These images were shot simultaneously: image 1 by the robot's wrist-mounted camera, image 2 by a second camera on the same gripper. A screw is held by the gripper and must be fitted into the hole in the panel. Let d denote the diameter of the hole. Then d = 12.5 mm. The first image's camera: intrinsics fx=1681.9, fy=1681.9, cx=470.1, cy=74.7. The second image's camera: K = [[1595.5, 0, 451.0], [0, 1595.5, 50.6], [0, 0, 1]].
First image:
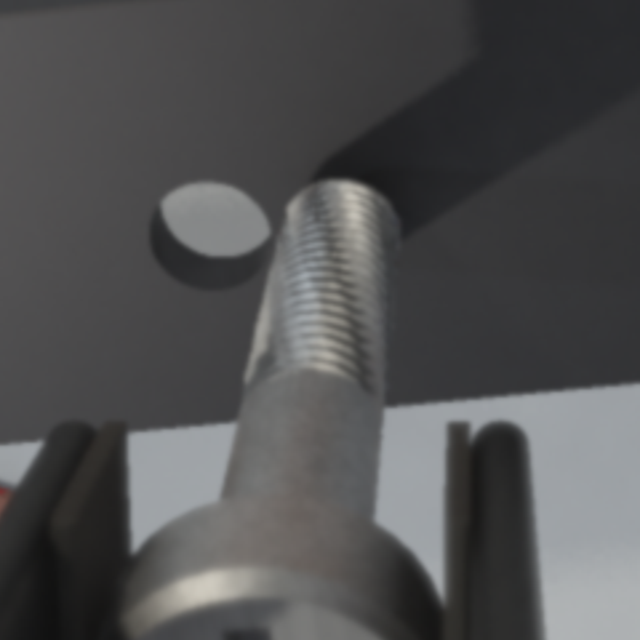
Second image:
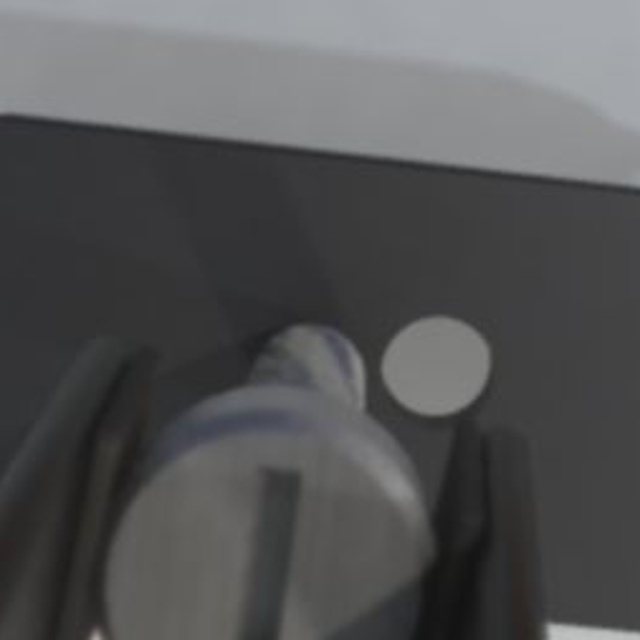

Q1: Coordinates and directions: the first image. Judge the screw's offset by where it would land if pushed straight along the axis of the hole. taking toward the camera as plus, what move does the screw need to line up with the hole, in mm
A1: -6.0 mm

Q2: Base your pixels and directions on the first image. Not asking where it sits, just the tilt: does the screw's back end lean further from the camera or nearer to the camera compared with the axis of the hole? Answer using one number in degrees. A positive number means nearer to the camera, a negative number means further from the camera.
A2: 0

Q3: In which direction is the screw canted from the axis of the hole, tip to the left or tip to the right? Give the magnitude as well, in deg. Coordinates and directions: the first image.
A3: 0°

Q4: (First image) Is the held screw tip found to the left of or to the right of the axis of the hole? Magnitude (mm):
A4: 12.7 mm right

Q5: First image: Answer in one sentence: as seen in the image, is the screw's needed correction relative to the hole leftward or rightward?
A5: Its needed correction is leftward.
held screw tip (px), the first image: [340, 230]
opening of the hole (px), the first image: [209, 237]
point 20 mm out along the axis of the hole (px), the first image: [178, 339]
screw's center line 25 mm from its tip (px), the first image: [320, 364]
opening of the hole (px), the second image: [438, 374]
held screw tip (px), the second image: [309, 377]
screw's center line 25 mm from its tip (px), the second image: [297, 432]
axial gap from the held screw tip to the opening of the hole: 3.7 mm
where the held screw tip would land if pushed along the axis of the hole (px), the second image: [310, 370]
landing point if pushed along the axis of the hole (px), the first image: [343, 213]

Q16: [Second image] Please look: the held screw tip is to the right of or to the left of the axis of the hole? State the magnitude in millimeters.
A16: 14.0 mm left
